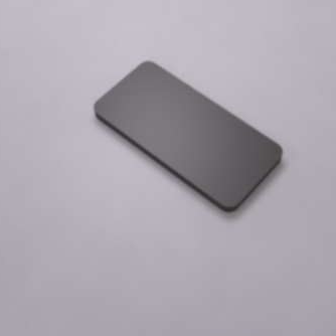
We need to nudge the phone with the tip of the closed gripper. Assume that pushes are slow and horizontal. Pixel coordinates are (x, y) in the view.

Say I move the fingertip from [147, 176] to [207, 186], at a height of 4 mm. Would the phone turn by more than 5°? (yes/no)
yes

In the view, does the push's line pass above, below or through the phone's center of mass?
Below it

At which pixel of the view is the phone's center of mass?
[185, 131]

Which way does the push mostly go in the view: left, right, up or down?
right
